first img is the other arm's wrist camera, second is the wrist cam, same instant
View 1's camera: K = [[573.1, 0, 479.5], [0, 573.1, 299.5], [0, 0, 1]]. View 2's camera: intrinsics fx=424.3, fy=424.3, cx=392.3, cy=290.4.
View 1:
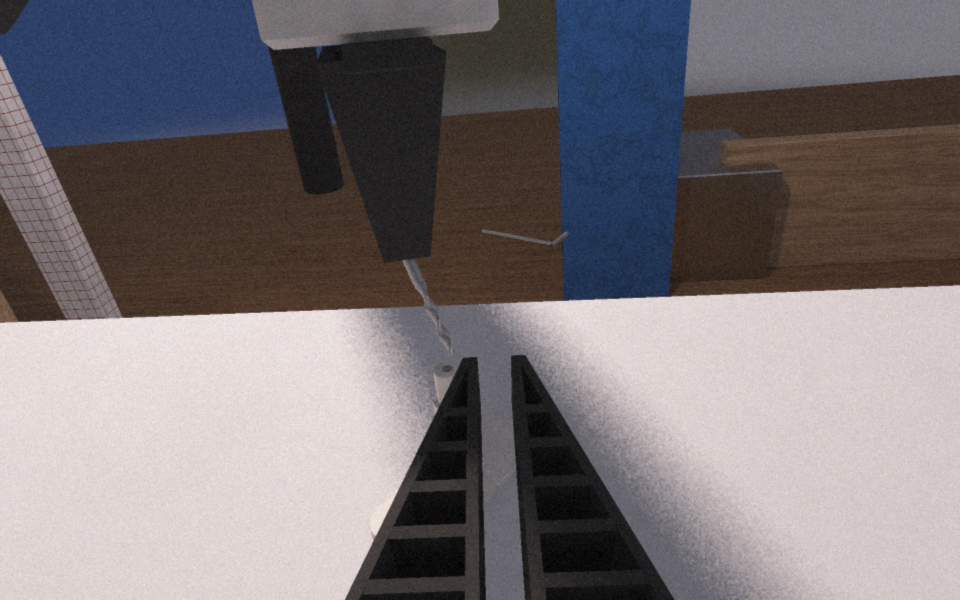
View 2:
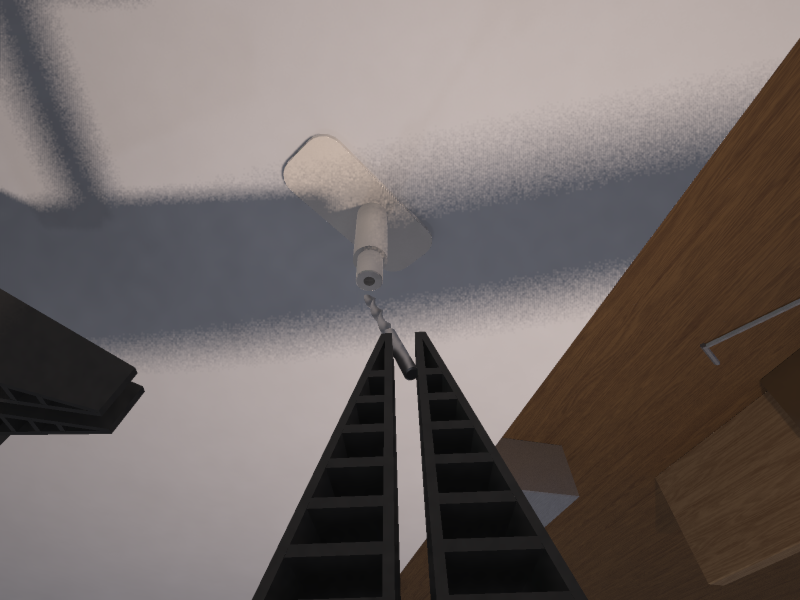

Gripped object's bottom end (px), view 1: (451, 353)
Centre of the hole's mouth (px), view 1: (446, 368)
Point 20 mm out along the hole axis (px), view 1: (440, 325)
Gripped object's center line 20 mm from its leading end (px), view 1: (430, 307)
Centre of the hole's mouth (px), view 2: (369, 281)
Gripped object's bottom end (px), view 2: (368, 297)
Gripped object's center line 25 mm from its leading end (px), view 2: (384, 325)
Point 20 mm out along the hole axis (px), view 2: (367, 314)
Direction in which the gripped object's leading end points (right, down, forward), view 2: [-0.27, -0.39, 0.88]
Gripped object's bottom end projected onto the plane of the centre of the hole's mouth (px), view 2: (369, 286)
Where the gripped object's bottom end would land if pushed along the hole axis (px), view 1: (453, 367)

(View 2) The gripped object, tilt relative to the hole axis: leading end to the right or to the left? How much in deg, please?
Left, 14°

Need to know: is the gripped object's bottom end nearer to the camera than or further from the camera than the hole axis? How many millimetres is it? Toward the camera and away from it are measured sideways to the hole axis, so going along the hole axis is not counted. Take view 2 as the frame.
Further, 2.7 mm

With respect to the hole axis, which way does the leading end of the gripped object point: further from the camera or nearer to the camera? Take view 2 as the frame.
Further

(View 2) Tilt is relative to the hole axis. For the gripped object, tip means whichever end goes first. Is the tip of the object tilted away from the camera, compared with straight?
Yes

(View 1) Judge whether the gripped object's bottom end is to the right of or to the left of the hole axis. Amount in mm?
Right, 2.7 mm

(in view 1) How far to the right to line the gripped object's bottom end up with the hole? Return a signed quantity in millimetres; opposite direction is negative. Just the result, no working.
-2.7

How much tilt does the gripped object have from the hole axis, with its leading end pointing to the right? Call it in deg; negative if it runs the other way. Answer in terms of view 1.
16
